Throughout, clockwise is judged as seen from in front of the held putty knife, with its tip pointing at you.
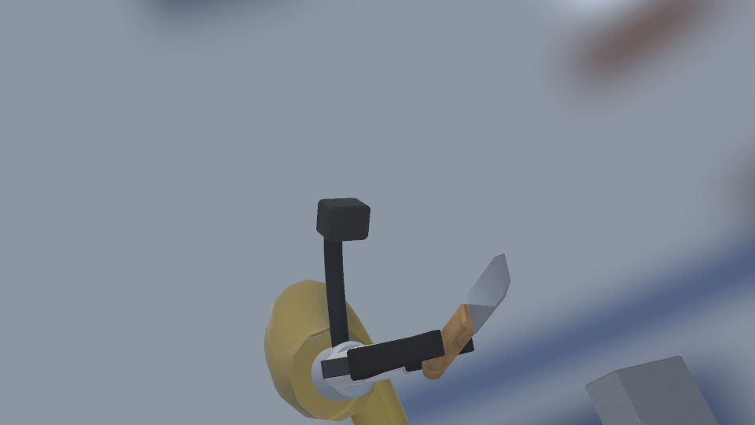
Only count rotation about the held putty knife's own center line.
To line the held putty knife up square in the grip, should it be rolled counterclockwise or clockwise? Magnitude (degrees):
counterclockwise, 16.2 deg
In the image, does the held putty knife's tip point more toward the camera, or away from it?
toward
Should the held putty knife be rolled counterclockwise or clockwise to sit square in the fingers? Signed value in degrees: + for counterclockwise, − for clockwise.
16.2
